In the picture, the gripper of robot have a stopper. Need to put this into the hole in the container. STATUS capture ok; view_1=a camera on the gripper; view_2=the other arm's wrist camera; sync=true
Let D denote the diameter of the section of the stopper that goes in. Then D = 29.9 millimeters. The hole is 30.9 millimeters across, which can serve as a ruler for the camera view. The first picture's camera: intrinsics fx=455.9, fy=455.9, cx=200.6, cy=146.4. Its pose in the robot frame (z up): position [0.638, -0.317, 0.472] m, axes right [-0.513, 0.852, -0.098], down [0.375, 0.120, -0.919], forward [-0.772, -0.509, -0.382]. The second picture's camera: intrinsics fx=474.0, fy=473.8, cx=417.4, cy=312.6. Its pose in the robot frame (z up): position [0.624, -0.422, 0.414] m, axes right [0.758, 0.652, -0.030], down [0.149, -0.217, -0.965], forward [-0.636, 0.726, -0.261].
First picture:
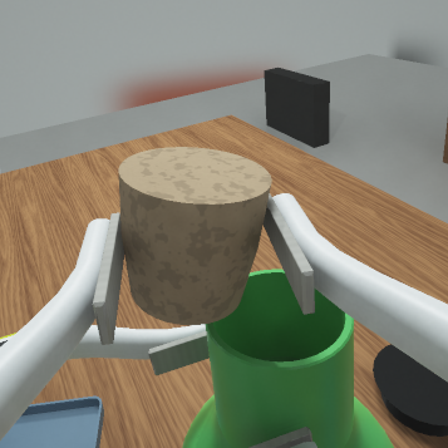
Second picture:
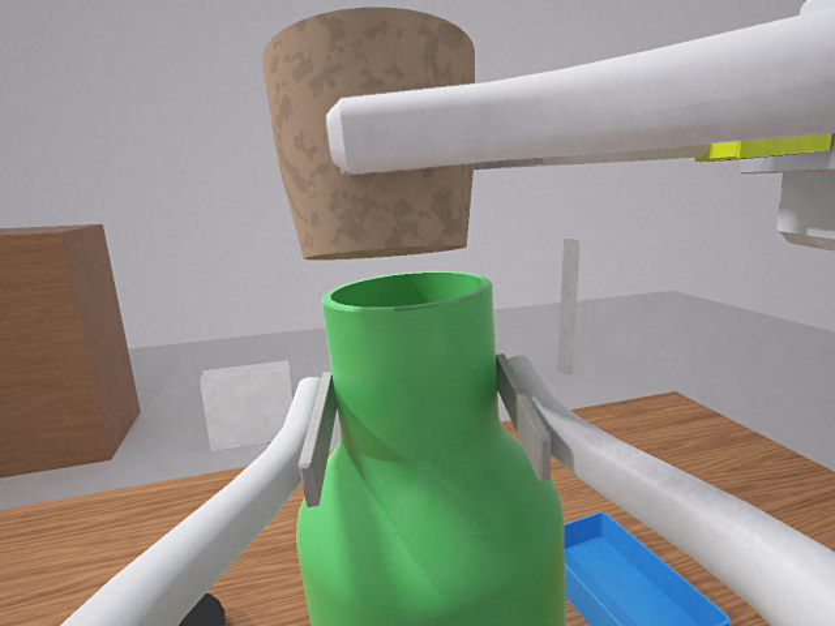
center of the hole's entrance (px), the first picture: (277, 311)
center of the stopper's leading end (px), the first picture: (186, 287)
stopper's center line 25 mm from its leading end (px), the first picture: (194, 186)
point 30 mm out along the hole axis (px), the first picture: (269, 196)
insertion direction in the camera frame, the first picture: [0.11, 0.94, 0.33]
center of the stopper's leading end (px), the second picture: (385, 253)
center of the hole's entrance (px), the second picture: (406, 287)
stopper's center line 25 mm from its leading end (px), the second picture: (372, 89)
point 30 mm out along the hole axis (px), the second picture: (391, 131)
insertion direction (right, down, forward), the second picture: [0.09, 0.96, 0.26]
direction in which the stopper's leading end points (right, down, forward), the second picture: [0.08, 0.99, 0.08]
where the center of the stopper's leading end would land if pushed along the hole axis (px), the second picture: (392, 314)
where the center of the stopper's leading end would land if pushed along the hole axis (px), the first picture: (191, 322)
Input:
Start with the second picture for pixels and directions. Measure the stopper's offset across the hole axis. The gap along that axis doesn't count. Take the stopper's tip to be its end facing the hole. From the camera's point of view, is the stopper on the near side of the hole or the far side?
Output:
The near side.
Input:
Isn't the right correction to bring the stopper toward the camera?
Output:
No
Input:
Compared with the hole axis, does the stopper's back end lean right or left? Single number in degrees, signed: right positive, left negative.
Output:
+1.3
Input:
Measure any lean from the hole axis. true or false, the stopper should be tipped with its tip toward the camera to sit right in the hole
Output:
false
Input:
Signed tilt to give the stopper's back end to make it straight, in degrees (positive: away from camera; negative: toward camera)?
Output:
-10.5°
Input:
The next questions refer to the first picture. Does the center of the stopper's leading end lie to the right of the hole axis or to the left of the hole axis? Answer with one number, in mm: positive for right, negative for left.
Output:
-20.3
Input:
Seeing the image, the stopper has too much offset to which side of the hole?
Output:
The left
